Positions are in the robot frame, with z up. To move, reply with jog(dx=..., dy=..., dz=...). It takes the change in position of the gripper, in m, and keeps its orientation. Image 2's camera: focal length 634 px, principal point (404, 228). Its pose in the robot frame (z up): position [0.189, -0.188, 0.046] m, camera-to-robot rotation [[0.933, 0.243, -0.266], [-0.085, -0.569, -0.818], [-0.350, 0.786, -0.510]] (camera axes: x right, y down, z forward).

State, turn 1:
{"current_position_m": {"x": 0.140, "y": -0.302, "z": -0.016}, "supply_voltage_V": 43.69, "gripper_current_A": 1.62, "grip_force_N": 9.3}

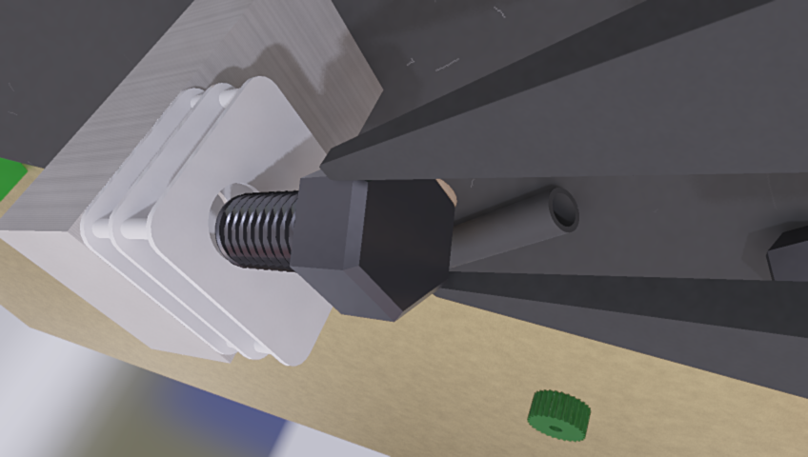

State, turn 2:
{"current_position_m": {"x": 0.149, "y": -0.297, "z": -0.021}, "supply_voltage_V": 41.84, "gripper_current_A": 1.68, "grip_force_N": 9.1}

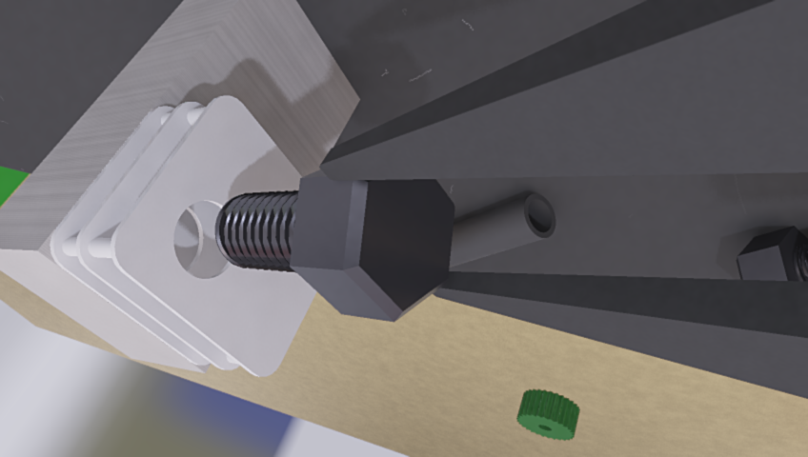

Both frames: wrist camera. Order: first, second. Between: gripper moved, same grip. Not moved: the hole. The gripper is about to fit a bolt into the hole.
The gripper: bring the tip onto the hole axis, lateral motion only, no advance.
jog(dx=0.000, dy=0.000, dz=0.004)
